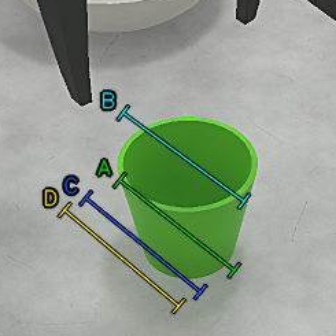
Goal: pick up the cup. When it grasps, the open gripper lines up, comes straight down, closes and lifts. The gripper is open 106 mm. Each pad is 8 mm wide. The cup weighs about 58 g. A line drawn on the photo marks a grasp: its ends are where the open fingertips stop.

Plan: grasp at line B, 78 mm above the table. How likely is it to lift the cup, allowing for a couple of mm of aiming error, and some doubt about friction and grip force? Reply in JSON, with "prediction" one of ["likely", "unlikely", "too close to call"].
{"prediction": "unlikely"}
